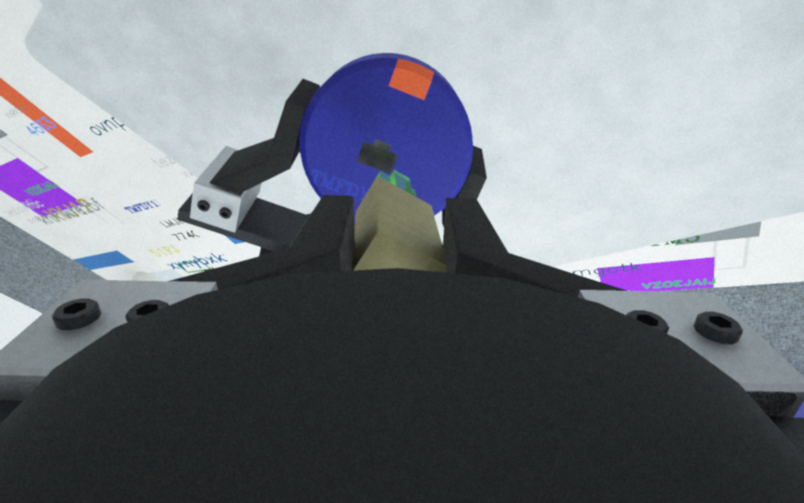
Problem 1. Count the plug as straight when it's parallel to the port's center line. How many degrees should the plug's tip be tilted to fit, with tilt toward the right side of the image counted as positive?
3°
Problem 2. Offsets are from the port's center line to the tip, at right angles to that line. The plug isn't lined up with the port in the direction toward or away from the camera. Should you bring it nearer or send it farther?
Nearer
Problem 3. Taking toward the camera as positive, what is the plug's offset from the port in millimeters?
-1.5 mm
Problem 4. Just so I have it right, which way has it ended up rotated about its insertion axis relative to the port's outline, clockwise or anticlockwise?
Clockwise
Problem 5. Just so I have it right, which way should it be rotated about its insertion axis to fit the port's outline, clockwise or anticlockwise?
Anticlockwise
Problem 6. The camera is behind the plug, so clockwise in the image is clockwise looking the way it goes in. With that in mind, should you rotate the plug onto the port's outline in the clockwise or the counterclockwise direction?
Rotate it in the counterclockwise direction.
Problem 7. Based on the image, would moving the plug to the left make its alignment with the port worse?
No
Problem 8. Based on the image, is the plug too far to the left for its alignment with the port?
No
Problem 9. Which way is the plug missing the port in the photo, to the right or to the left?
It's missing it to the right.
